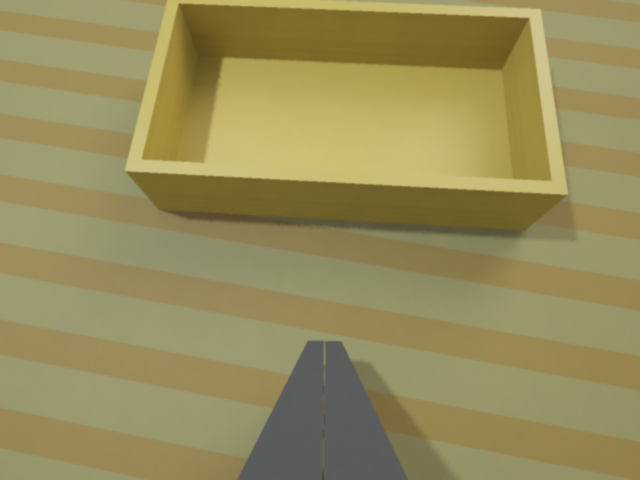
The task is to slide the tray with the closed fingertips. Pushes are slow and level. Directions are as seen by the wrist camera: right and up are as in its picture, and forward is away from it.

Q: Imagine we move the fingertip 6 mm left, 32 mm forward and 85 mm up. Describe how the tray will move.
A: It slides, and turns clockwise by about 20° (seen from above).
